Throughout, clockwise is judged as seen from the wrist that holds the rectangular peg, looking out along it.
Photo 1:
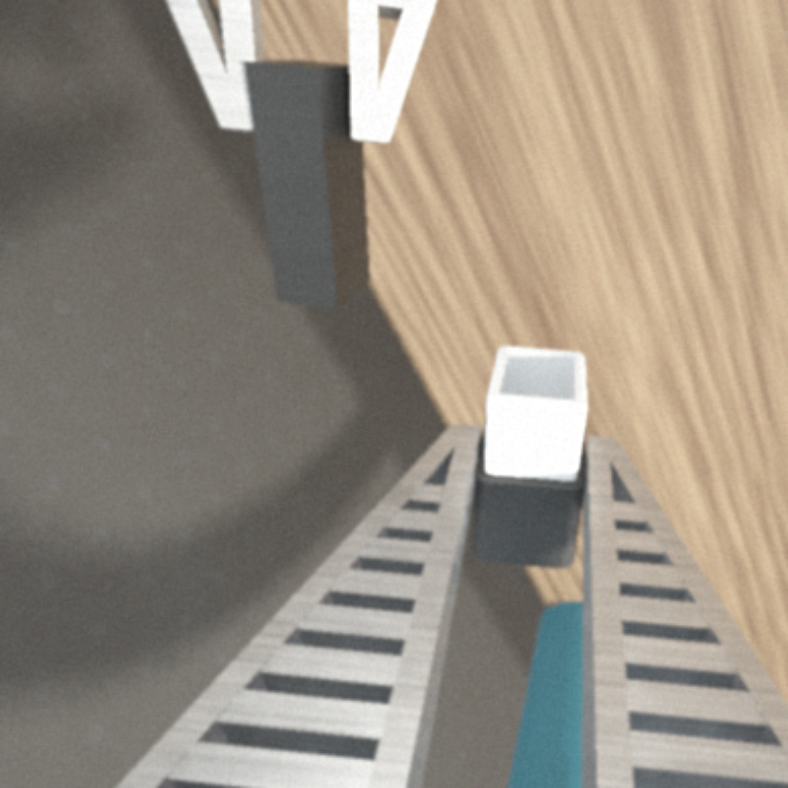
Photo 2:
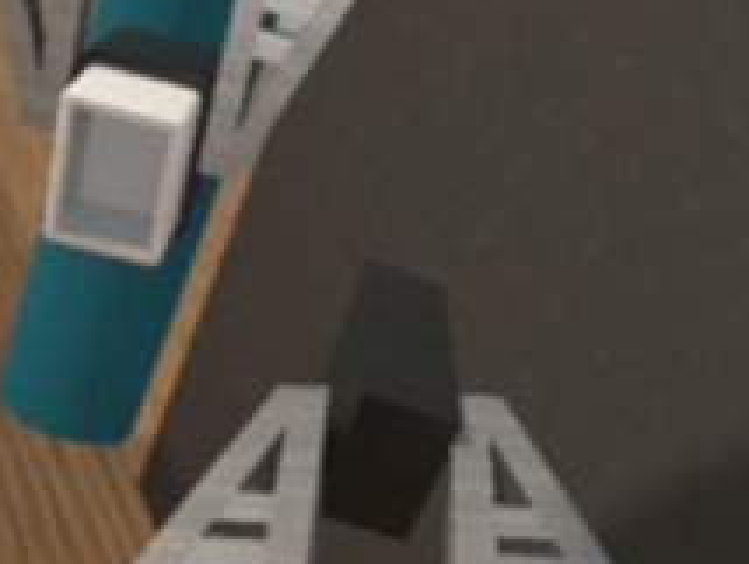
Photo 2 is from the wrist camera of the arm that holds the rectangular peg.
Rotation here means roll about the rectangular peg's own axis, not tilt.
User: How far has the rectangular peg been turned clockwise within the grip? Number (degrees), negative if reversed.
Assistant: +19
